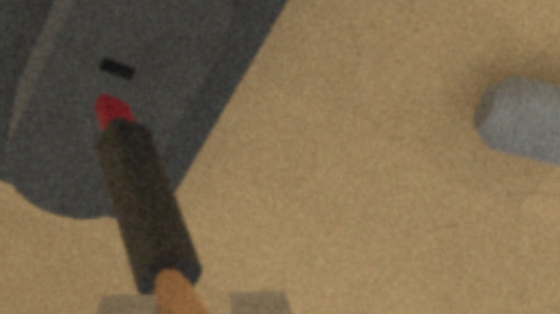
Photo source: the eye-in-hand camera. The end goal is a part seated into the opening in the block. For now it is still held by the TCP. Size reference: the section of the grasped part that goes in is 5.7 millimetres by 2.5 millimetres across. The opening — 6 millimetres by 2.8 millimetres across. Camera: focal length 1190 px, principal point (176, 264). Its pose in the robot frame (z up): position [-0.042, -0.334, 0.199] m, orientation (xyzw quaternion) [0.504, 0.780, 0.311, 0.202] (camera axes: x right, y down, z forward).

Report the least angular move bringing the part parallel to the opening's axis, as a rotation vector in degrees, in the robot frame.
[8, 11, 0]
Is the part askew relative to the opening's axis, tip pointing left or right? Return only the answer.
Left
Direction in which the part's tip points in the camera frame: [-0.20, -0.59, 0.78]
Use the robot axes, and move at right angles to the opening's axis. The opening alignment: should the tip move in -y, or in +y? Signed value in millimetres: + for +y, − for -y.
0.0
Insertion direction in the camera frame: [0.00, -0.69, 0.73]
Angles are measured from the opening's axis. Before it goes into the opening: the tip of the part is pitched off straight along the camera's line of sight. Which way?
Away from the lens
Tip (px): (109, 100)
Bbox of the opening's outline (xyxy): [97, 56, 136, 81]
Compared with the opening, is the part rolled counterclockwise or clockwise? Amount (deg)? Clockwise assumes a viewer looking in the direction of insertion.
5° clockwise
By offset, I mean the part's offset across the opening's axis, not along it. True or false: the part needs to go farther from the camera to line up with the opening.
False
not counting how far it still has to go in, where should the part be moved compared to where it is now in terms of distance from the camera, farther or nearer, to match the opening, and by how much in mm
nearer, 2.5 mm
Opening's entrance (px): (117, 69)
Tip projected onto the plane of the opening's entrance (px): (111, 80)
